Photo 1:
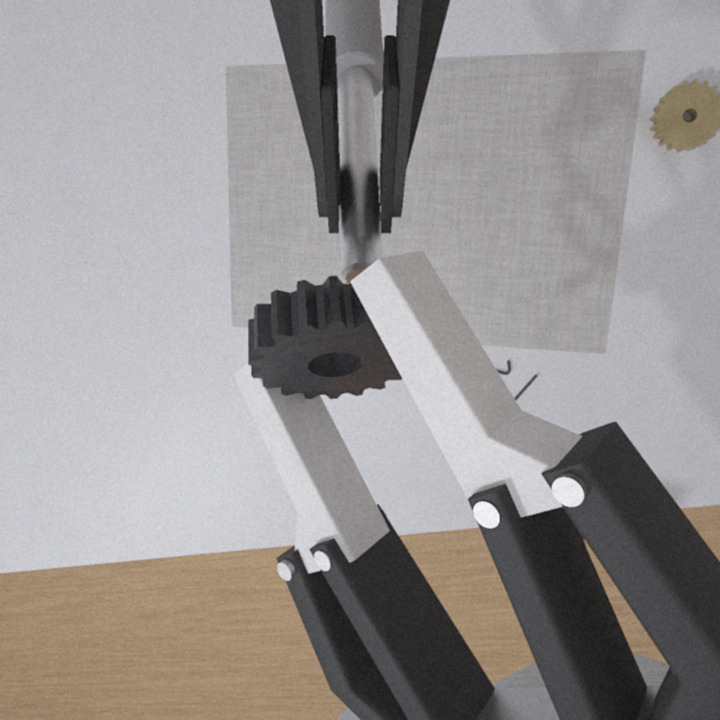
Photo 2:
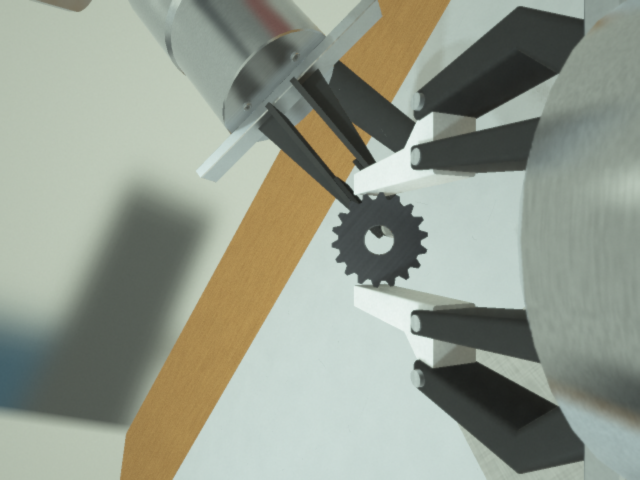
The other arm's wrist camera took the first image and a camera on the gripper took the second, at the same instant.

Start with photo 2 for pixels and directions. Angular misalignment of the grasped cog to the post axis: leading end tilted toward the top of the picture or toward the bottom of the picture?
Down

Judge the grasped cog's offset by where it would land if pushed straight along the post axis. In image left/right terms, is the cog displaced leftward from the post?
Yes

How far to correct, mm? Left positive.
-5.0 mm

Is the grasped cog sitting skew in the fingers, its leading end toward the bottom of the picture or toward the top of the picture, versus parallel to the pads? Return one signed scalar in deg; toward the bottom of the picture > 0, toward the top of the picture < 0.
0.0

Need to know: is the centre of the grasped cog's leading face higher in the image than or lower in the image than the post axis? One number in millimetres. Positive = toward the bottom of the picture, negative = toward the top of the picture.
4.9

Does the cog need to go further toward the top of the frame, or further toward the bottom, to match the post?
Further toward the top

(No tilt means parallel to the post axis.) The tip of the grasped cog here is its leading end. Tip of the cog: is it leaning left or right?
Left.

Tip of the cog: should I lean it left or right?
Right.
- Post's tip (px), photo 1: (362, 278)
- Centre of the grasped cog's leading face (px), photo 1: (331, 324)
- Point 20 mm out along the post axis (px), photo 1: (365, 359)
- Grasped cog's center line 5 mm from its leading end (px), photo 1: (333, 344)
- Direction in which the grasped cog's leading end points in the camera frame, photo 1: [-0.09, -0.89, 0.45]
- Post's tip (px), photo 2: (392, 226)
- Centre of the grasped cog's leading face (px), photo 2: (379, 240)
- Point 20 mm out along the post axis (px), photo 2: (391, 228)
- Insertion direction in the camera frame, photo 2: [0.20, -0.07, 0.98]
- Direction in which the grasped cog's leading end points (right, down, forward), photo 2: [0.17, 0.00, 0.98]
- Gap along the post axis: 11.3 mm
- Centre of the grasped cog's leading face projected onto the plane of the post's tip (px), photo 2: (380, 238)
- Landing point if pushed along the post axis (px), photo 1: (331, 280)
